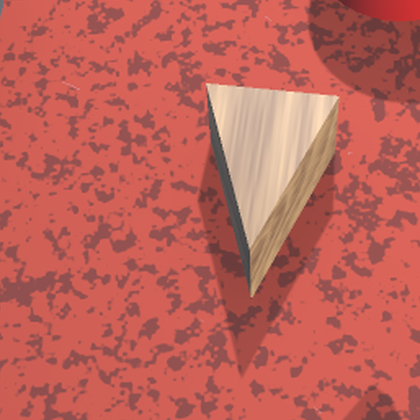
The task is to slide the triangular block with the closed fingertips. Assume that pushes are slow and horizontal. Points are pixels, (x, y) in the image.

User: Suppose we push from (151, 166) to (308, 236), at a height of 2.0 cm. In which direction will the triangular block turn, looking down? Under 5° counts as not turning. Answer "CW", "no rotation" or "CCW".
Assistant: CCW
